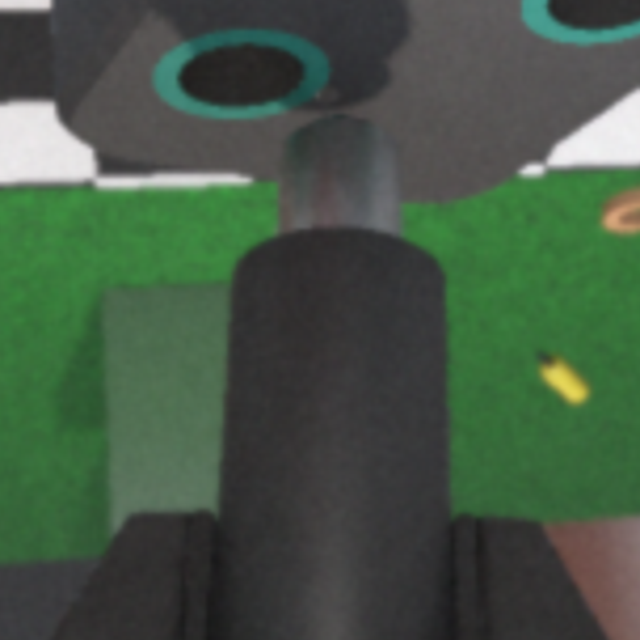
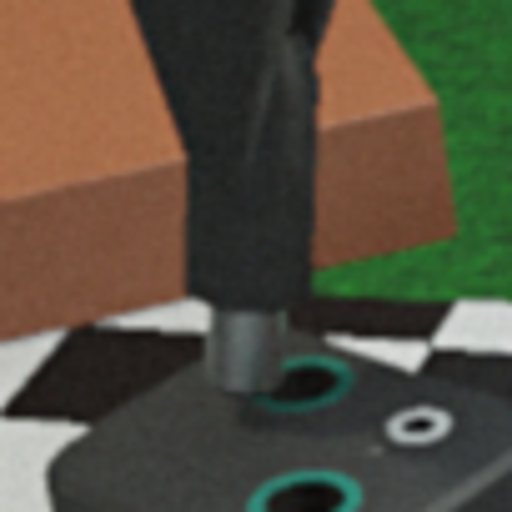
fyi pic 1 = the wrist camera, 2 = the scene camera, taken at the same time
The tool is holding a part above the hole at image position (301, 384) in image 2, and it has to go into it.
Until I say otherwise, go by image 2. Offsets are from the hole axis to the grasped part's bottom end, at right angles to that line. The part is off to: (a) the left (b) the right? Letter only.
a
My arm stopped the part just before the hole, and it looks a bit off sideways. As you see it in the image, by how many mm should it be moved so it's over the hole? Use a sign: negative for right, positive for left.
-7.6 mm
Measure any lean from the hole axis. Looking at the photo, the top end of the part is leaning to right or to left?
right
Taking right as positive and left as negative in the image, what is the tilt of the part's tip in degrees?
-11°
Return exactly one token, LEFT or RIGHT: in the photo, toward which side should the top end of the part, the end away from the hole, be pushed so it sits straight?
LEFT
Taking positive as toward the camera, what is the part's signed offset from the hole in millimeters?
+5.7 mm
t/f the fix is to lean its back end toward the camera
true
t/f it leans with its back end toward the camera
false
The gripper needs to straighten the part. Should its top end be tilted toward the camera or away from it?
toward
